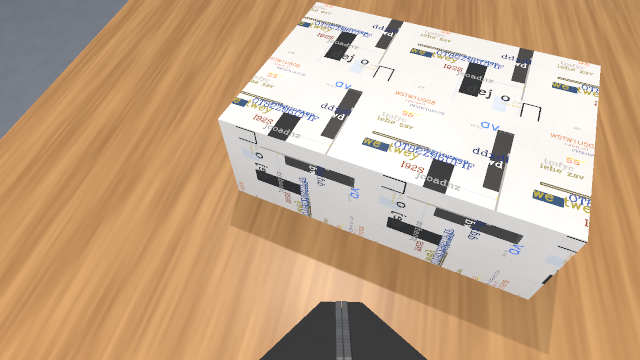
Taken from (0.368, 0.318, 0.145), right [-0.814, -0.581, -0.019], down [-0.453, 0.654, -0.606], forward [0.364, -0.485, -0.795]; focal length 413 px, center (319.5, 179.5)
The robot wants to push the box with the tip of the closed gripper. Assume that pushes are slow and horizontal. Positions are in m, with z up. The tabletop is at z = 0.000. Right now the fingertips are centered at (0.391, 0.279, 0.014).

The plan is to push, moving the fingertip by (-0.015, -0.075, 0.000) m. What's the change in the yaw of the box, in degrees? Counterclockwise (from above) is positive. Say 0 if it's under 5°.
28

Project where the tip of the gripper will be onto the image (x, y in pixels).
(479, 184)
